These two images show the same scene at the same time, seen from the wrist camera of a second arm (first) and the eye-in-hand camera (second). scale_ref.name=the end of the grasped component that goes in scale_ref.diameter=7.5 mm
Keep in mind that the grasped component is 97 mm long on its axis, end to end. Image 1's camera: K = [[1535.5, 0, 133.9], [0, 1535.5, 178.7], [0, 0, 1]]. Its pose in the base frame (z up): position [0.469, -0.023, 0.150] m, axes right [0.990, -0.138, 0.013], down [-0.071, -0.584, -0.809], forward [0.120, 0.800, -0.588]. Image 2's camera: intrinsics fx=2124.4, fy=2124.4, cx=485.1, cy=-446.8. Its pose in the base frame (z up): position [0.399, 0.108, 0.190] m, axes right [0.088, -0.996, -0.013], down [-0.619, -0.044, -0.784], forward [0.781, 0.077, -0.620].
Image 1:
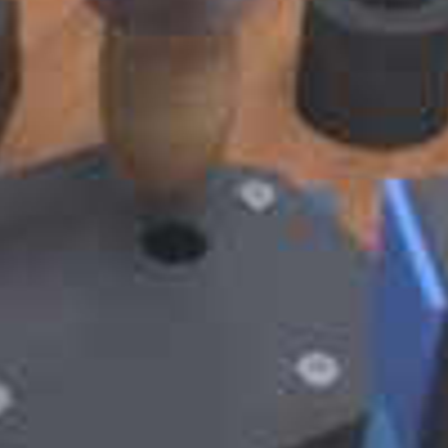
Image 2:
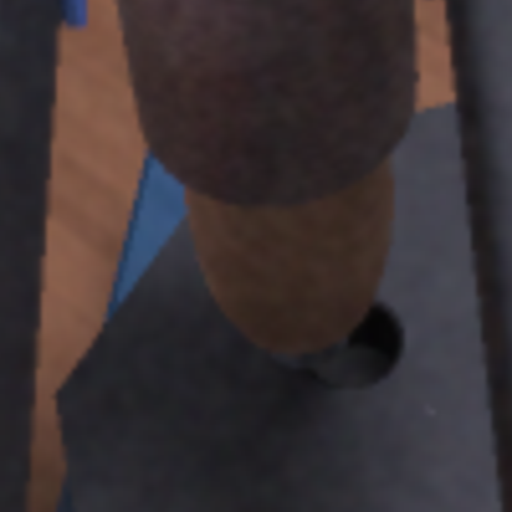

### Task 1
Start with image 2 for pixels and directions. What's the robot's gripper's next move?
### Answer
Shift the grasped component 4 mm right. Then push it straight in.
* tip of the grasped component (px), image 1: (164, 209)
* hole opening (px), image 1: (175, 243)
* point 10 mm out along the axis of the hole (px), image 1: (177, 180)
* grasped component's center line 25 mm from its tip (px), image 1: (169, 43)
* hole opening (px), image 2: (352, 341)
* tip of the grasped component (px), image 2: (306, 329)
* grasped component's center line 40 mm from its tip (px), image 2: (270, 19)
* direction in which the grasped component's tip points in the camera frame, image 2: [0.01, 0.78, 0.62]
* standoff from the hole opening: 3 mm
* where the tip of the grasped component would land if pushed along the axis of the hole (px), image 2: (309, 348)
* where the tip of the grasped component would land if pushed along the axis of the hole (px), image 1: (164, 227)
